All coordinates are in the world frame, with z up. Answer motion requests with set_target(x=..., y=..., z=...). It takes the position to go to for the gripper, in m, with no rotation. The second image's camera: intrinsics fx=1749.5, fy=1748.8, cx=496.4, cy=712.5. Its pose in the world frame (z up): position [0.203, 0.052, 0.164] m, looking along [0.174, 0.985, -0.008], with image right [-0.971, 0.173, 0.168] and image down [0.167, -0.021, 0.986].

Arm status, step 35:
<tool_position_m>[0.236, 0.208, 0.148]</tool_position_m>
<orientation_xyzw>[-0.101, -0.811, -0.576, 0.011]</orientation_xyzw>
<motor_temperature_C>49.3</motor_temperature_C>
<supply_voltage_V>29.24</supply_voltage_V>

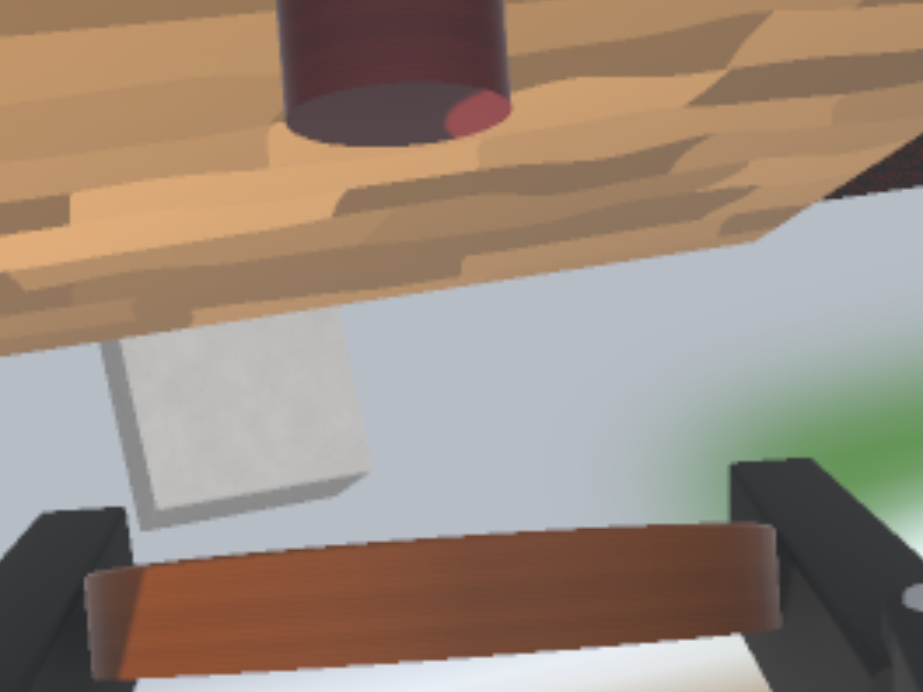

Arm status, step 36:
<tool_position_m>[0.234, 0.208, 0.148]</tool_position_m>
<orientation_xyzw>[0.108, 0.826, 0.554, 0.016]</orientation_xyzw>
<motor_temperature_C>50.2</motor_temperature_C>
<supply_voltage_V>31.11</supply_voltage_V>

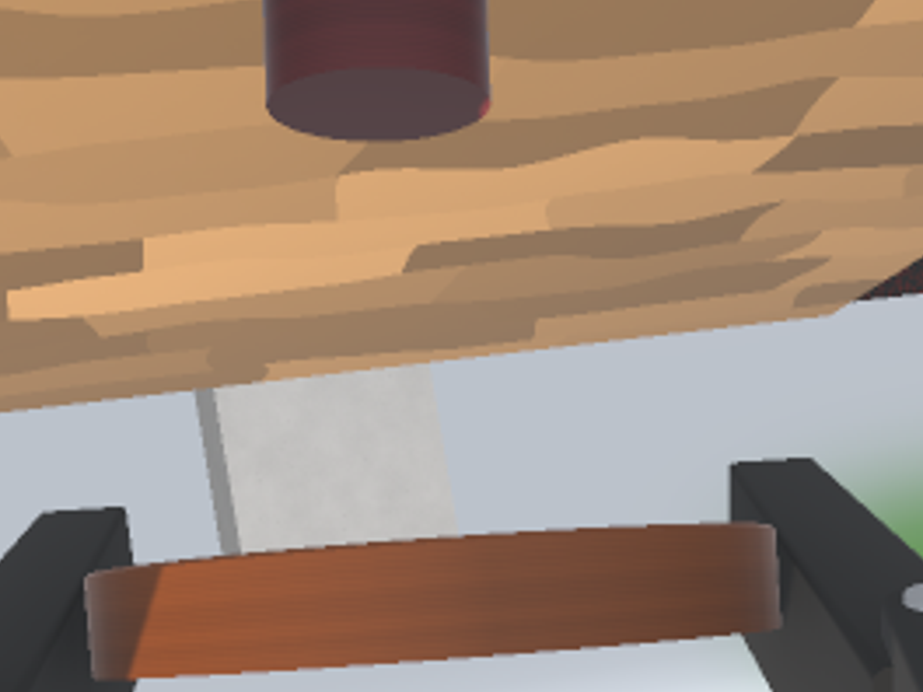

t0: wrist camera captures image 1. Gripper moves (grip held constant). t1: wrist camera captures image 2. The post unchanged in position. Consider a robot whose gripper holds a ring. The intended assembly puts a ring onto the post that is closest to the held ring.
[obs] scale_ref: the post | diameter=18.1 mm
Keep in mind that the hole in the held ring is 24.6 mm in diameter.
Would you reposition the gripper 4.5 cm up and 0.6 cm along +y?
set_target(x=0.234, y=0.214, z=0.193)

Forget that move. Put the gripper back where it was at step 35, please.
set_target(x=0.236, y=0.208, z=0.148)

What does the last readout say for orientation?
[0.108, 0.826, 0.554, 0.016]
